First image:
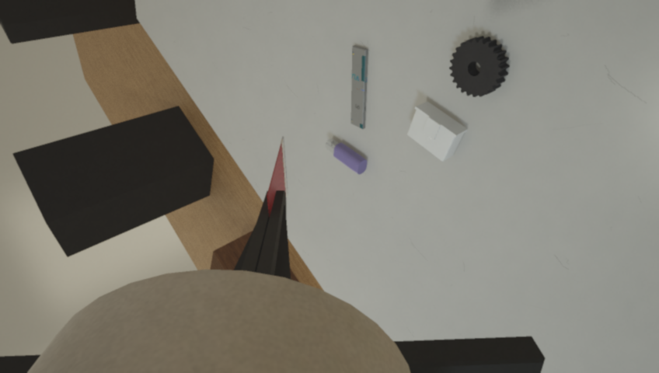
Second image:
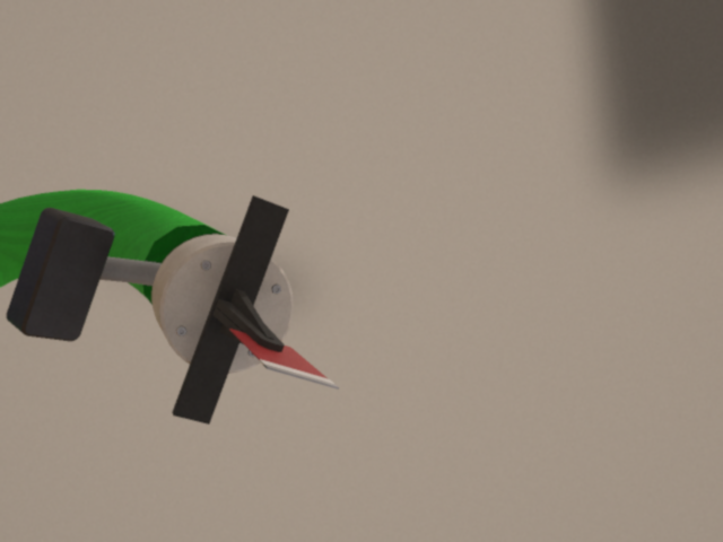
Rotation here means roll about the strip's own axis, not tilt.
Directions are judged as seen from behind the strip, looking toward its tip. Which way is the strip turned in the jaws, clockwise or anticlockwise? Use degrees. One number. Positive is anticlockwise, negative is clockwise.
0
